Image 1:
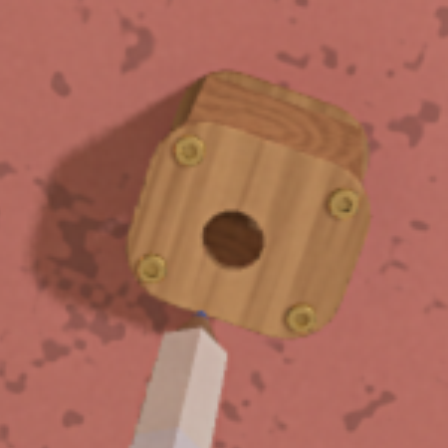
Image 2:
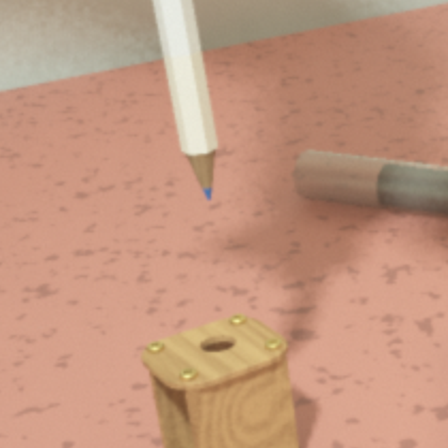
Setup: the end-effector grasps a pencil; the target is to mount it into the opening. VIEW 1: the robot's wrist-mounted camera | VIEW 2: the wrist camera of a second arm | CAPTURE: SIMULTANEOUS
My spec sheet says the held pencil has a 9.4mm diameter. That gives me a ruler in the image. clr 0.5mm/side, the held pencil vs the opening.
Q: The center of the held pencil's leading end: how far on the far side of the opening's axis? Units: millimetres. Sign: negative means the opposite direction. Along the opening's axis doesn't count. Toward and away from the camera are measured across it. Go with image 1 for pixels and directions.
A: -4.9

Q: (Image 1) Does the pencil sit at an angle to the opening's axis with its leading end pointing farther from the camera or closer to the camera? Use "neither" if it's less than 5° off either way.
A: neither

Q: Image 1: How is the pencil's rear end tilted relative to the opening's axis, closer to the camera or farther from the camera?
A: Farther

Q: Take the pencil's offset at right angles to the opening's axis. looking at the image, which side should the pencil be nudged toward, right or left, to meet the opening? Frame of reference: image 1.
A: right

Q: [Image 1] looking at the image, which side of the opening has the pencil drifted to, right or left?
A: left
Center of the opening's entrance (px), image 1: (232, 240)
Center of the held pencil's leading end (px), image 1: (201, 313)
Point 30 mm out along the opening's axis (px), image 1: (215, 309)
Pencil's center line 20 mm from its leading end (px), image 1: (185, 382)
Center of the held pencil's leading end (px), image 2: (209, 199)
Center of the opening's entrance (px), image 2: (218, 343)
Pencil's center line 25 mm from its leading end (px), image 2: (192, 107)
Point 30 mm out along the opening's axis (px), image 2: (202, 246)
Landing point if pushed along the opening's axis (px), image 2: (231, 347)
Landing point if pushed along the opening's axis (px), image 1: (230, 210)

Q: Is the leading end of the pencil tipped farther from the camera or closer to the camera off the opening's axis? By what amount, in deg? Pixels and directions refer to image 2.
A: 1° closer
